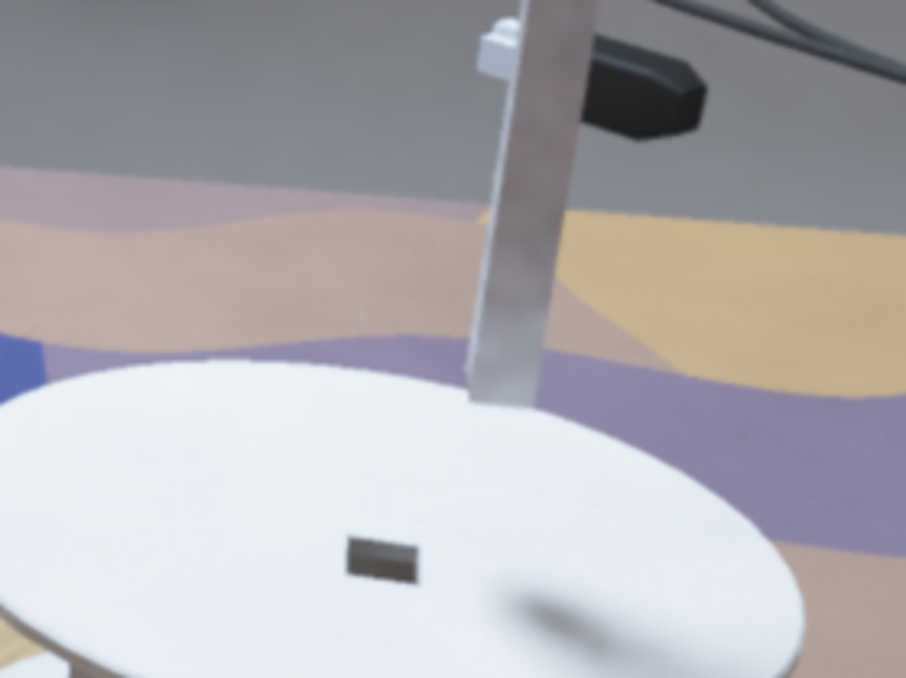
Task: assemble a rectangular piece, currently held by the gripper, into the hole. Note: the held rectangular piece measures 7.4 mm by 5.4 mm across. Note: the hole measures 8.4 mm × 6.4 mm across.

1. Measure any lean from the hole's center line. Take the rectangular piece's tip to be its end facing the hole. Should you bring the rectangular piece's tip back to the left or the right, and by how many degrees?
The left, 2°

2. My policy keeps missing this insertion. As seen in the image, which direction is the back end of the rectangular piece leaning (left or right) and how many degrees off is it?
Left, 2 degrees

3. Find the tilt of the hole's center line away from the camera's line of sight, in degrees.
65°

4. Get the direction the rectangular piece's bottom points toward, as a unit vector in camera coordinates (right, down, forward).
[-0.03, 0.90, 0.44]

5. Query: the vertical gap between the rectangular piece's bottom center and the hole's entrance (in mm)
17.3 mm

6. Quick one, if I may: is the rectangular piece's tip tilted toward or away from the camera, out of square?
Away

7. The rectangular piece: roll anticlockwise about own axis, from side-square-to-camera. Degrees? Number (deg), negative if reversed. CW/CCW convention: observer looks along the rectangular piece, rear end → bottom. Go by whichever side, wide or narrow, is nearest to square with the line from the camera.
5

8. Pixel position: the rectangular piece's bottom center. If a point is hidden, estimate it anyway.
(498, 391)

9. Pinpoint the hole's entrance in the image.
(383, 559)

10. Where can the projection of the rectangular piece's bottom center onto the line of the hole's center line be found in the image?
(415, 379)

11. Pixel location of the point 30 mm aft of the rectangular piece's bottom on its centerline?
(551, 55)

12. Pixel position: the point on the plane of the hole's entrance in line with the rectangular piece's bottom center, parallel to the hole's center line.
(463, 572)
